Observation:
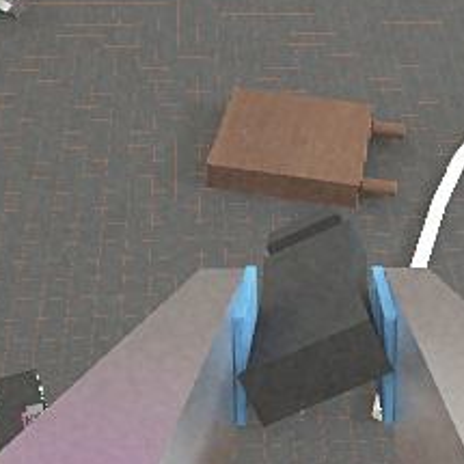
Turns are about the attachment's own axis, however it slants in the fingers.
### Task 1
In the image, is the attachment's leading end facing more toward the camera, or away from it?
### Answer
away

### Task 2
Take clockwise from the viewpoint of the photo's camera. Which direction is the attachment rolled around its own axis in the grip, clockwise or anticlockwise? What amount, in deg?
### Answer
anticlockwise, 24.5 degrees
